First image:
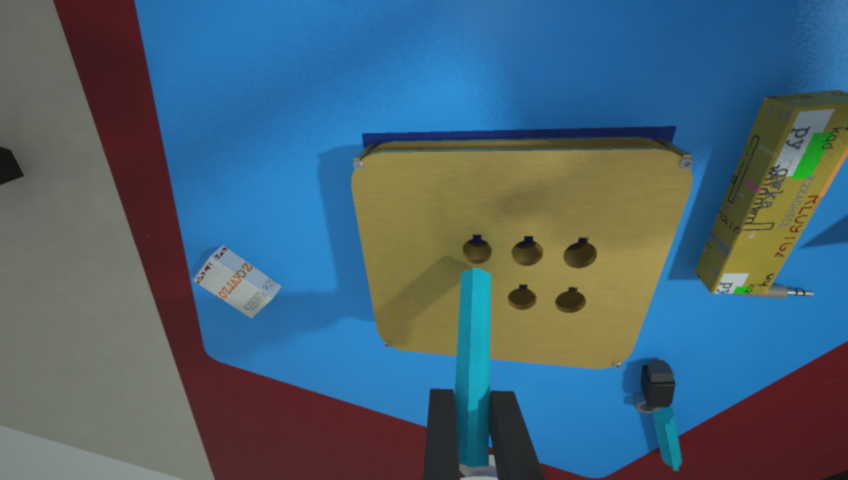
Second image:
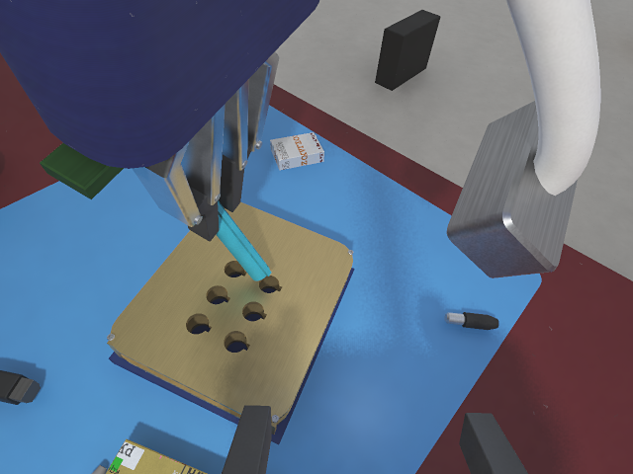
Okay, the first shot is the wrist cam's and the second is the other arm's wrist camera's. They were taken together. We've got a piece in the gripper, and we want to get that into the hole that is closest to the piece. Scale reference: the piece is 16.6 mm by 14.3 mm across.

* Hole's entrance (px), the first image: [476, 251]
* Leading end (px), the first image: [475, 275]
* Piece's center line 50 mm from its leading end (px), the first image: [472, 388]
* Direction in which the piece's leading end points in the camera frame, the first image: [0.09, -0.90, 0.43]
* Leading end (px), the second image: [260, 273]
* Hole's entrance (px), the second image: [269, 284]
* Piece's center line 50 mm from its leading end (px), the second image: [220, 222]
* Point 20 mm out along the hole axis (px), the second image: [269, 269]
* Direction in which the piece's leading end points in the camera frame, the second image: [0.42, 0.69, 0.59]
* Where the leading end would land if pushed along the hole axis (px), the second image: [260, 280]
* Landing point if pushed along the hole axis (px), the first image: [476, 262]
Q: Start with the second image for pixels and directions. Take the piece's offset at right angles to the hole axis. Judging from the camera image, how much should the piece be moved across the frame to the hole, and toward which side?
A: 6.1 mm toward the right
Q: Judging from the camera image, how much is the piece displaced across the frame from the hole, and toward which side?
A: 6.1 mm toward the left
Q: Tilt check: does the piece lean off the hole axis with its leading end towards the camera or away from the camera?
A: Towards
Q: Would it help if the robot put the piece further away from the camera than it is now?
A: No
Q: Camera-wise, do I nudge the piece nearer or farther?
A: nearer
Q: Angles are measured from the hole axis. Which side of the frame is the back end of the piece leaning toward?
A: Left
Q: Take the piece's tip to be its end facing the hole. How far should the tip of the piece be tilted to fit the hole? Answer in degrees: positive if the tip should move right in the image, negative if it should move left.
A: -30°
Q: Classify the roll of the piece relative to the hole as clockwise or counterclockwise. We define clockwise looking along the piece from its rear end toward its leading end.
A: Clockwise
